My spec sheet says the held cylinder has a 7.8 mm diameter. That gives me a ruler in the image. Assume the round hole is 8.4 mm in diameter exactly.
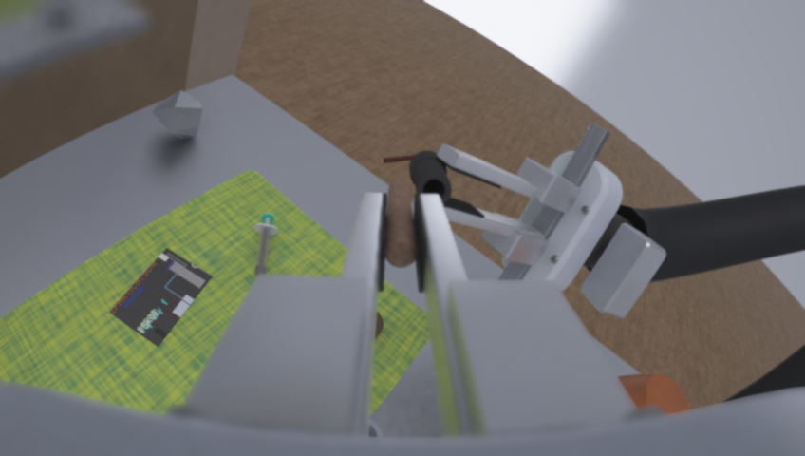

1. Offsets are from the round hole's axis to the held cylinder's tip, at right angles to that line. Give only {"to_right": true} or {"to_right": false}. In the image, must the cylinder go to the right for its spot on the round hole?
{"to_right": true}
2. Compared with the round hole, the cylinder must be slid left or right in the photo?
Right
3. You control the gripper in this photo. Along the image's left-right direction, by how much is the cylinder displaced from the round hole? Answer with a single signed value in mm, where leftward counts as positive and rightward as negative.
+12.8 mm
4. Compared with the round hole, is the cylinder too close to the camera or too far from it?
Too close
